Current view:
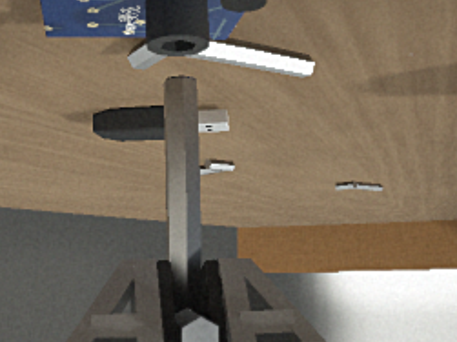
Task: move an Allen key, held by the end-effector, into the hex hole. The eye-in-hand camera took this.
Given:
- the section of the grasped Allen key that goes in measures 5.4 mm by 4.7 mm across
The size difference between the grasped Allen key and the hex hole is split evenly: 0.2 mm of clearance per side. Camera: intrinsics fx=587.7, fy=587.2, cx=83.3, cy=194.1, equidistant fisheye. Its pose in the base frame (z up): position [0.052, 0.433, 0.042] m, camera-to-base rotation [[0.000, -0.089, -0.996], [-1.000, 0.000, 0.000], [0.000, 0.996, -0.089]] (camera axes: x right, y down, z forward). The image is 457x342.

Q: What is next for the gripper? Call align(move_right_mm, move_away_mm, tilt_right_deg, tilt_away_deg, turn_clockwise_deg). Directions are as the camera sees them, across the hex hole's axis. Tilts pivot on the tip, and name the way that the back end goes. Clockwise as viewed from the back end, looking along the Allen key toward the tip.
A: align(0.0, 0.0, 0, -1, 0)
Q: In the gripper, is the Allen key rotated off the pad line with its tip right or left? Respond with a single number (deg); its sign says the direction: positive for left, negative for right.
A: 0
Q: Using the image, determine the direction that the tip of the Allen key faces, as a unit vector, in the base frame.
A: [0.01, 0.00, -1.00]
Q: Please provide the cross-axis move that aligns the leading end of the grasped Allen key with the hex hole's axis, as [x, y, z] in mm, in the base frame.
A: [0.0, 0.0, 0.0]
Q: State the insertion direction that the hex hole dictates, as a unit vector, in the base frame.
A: [0.00, 0.00, -1.00]
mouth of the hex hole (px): (178, 46)
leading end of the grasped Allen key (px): (179, 79)
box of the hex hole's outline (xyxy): [161, 40, 195, 51]
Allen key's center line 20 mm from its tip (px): (183, 213)
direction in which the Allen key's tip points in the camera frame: [0.00, -1.00, 0.08]
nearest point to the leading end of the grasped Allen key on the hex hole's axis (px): (179, 79)
